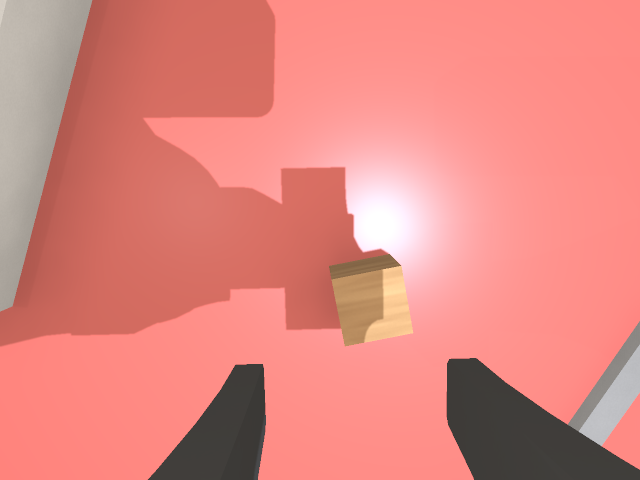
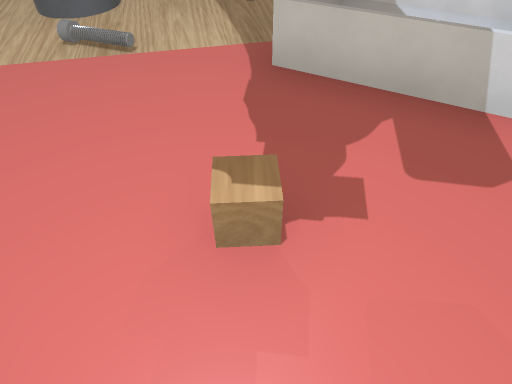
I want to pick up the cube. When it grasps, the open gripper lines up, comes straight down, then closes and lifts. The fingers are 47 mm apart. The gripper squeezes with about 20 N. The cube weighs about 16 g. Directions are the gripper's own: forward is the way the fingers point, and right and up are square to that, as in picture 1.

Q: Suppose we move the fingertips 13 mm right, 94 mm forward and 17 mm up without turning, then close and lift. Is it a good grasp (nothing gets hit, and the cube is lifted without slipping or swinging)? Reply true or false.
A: true

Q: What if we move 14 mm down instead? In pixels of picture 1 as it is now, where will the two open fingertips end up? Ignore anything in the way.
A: (266, 443) and (445, 438)

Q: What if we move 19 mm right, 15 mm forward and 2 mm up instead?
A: (334, 363) and (495, 358)

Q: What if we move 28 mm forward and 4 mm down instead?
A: (274, 364) and (421, 360)

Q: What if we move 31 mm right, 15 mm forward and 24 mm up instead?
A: (377, 284) and (541, 280)

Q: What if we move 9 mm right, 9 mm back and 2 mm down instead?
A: (297, 419) and (493, 413)

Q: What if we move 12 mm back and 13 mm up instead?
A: (257, 364) and (463, 358)

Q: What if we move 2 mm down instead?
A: (265, 402) and (446, 397)
